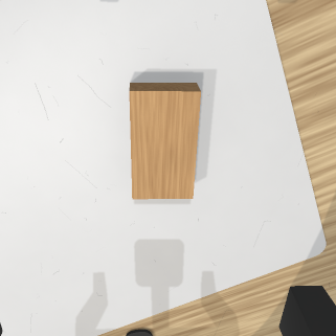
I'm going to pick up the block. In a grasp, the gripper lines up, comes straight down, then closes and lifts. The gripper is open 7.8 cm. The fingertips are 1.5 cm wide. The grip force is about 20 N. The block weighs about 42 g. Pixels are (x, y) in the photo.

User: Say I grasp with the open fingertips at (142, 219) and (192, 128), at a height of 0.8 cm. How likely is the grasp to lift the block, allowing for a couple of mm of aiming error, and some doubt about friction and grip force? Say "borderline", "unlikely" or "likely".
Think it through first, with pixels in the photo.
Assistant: Way in: a finger hits the block at (184, 129).
Answer: unlikely
